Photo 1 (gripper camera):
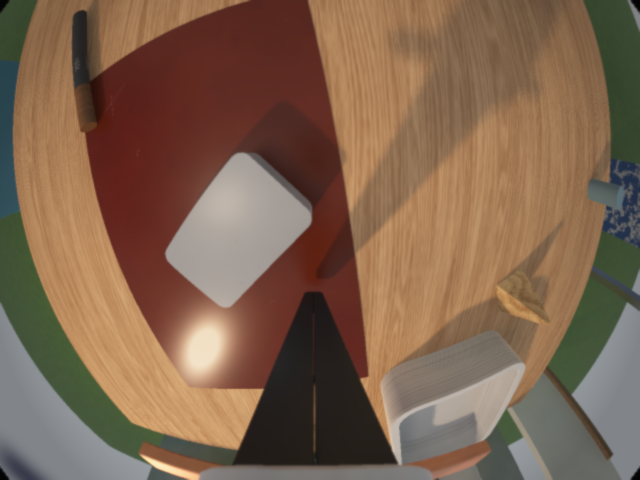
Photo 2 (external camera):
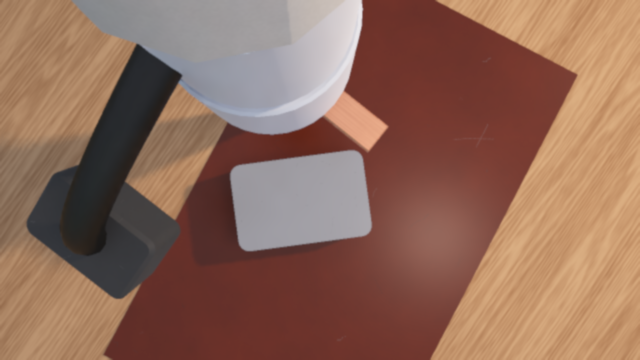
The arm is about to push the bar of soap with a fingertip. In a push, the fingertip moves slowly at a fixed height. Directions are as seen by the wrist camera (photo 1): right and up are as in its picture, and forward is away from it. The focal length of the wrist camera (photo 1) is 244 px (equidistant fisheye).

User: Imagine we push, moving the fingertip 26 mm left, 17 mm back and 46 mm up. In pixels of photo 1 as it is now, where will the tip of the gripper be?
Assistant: [270, 226]

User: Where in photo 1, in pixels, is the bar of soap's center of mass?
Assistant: [235, 232]

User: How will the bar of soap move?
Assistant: It slides, and turns counterclockwise by about 20° (seen from above).

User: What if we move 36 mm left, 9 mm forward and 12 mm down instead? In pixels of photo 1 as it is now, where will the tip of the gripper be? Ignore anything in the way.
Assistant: [265, 305]

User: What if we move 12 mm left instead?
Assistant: [296, 293]
